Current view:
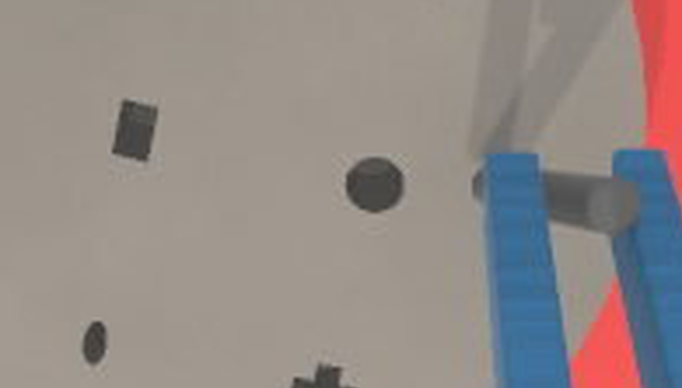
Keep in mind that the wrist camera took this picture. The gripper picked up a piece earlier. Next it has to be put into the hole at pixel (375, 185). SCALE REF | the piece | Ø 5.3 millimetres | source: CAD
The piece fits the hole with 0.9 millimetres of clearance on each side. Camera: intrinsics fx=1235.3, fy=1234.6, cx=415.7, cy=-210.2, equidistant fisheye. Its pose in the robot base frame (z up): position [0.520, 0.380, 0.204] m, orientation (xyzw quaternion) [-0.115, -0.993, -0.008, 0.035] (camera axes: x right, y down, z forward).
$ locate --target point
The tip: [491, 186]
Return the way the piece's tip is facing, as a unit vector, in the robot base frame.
[0.22, 0.22, -0.95]
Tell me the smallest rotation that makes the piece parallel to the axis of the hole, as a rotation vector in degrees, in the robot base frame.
[-13, 13, 0]
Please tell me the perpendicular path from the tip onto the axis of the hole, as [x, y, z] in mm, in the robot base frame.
[13.4, -2.6, 0.0]
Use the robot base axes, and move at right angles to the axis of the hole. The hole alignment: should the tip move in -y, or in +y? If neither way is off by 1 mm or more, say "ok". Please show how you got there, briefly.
Move right ≈ -13.4 mm, along [-1.00, -0.02, 0.00]
Move away from the camera ≈ -2.8 mm, along [-0.02, 1.00, 0.00]
y: -13.4 × -0.02 + -2.8 × 1.0 = -2.5 mm
Answer: -y
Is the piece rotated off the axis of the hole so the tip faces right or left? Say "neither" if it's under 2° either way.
Left
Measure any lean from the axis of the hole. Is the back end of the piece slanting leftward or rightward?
It slants rightward.
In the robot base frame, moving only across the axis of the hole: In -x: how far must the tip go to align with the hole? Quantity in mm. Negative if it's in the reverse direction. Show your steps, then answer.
Move right ≈ -13.4 mm, along [-1.00, -0.02, 0.00]
Move away from the camera ≈ -2.8 mm, along [-0.02, 1.00, 0.00]
x: -13.4 × -1.0 + -2.8 × -0.02 = 13.5 mm
Answer: -13.5
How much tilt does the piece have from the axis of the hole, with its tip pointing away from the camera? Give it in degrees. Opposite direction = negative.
13
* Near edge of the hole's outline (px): [367, 158]
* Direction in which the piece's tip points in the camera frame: [-0.23, 0.26, 0.94]
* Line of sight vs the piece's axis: 17°
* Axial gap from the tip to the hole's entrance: 3.3 mm
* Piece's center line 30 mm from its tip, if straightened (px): [532, 285]
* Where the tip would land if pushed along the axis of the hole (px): [488, 177]
